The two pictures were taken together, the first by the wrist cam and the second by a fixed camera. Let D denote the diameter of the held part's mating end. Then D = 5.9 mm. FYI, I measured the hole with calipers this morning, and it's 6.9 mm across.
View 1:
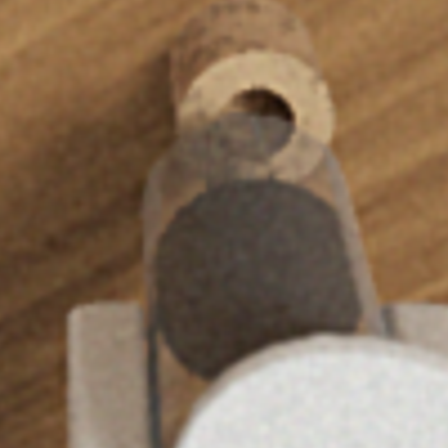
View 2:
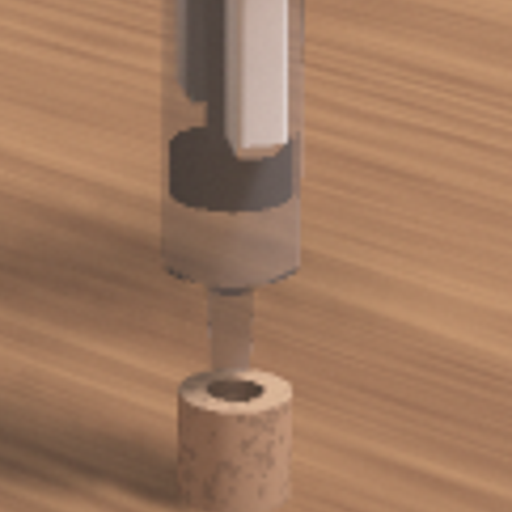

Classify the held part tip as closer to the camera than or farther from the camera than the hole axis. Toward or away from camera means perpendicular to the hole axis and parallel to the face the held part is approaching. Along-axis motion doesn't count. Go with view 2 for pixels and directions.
farther

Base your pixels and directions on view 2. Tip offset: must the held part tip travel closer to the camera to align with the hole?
yes

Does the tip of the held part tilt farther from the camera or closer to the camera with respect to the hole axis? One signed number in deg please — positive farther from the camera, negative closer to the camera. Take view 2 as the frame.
-1

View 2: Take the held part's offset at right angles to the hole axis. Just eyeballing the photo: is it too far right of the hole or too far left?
It's too far left.

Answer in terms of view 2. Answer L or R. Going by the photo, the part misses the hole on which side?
L
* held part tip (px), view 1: [233, 137]
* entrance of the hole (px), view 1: [255, 124]
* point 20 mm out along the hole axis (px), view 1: [282, 237]
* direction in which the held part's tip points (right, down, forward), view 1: [0.02, -0.56, 0.83]
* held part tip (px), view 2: [229, 366]
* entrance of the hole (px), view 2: [235, 390]
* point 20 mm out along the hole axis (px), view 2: [238, 232]
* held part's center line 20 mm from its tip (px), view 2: [231, 206]
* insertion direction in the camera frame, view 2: [0.01, 0.94, 0.33]
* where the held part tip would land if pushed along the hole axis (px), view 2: [229, 383]
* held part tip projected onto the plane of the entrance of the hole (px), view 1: [231, 125]

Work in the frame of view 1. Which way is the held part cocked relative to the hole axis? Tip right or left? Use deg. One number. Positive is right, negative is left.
1
